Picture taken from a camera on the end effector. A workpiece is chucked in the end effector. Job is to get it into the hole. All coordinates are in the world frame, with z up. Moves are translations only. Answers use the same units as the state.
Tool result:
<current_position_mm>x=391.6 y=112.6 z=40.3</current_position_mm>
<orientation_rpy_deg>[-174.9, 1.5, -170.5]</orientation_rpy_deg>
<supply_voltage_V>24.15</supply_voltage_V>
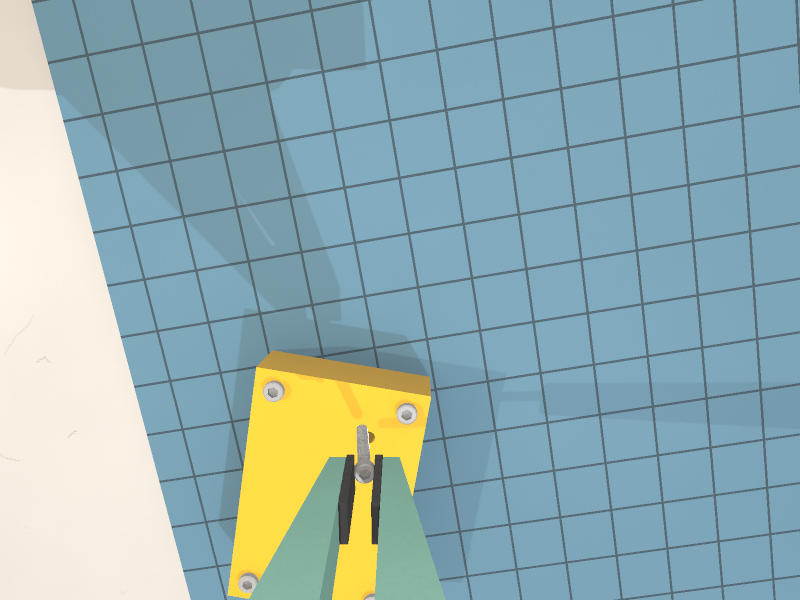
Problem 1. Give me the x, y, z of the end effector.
x=391.6 y=112.6 z=40.3

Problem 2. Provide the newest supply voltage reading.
24.15 V
